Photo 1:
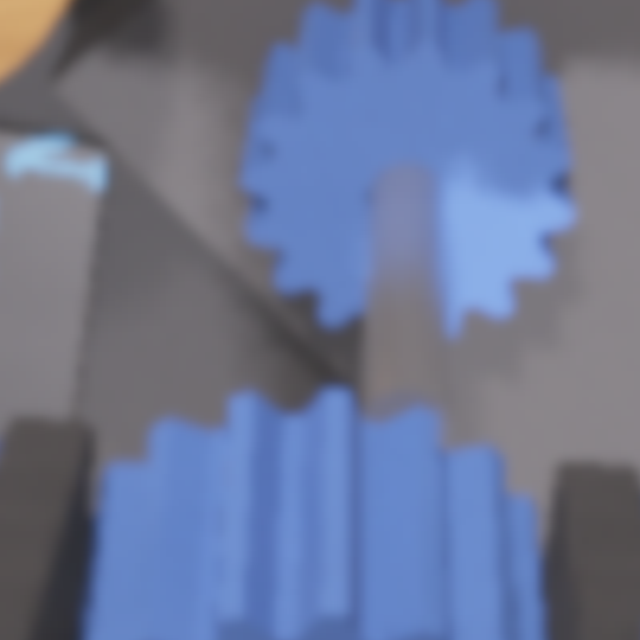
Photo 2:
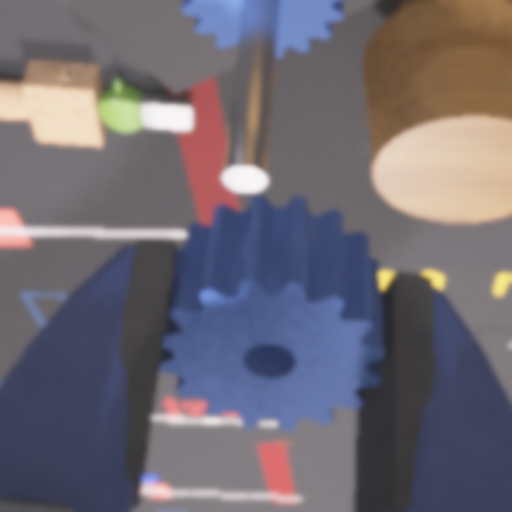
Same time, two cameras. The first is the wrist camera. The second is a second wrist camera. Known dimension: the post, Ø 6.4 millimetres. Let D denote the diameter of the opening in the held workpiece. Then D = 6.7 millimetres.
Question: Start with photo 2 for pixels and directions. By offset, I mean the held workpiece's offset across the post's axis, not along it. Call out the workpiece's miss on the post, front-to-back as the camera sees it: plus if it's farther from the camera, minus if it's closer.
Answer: +0.9 mm
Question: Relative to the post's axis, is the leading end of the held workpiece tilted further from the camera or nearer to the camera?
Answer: Further
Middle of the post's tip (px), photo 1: (404, 429)
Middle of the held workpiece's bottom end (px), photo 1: (313, 540)
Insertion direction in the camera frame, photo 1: [0.03, -0.49, 0.87]
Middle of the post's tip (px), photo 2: (244, 179)
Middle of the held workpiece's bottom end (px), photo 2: (276, 272)
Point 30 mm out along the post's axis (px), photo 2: (225, 369)
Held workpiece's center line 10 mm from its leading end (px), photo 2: (272, 325)
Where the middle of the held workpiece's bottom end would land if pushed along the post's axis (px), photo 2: (282, 186)
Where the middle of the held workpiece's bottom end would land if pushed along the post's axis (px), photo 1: (322, 418)
